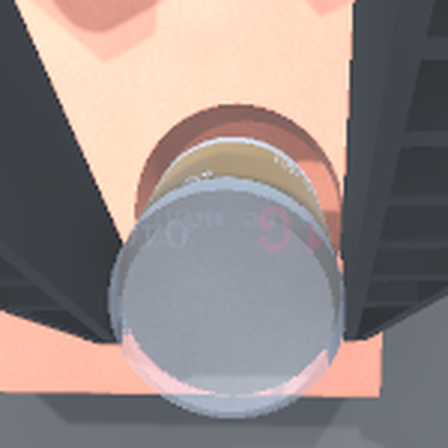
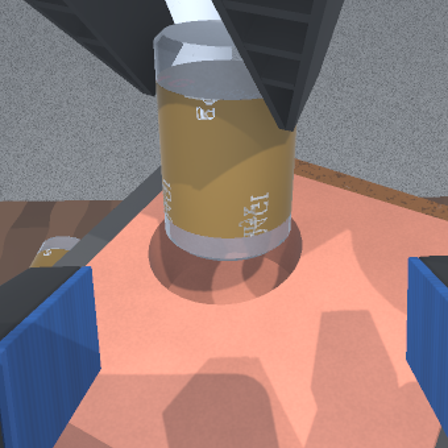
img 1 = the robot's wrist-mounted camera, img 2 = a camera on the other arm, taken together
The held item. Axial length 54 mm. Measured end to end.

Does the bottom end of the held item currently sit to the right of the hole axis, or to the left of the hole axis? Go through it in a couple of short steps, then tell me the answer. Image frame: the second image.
Leading end at (228, 230), hole at (225, 243)
Gap along the axis ≈ 3.8 mm
Pushed straight in, it lands at (229, 239)
Its miss has a component of 4.2 px to the right
Scale that way ≈ 3.57 px/mm
Offset = 4.2 / 3.57 = 1.2 mm
Answer: right

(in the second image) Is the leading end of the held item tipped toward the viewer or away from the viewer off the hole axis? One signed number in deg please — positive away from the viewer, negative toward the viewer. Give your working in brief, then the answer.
If it were straight, the held item would be seen about 46° from end-on
It's seen about 59° from end-on
Its tail end leans 59 - 46 = 13° away from the viewer, so its leading end points toward the viewer
Answer: -13

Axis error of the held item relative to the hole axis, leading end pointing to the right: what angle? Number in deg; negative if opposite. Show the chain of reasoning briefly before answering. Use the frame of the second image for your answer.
Leading end at (228, 230)
50 mm back along its center line: (228, 47)
If it were straight, that would be at (211, 65)
The difference has a component of 19.3 px to the right
At about 4.43 px/mm, that's 19.3 / 4.43 = 4.4 mm
Its tail end leans asin(4.4 / 50) = 5° that way, so its leading end points to the left
Answer: -5
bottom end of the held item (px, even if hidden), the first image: (237, 227)
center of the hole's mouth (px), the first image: (240, 218)
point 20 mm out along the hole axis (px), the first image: (230, 216)
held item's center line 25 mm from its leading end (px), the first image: (234, 261)
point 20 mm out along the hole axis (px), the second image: (219, 189)
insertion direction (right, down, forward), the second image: [0.02, 0.74, 0.67]
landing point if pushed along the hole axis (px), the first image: (239, 227)

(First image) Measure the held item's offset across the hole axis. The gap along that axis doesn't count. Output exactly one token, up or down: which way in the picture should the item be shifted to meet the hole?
up

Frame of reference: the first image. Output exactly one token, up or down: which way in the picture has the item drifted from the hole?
down
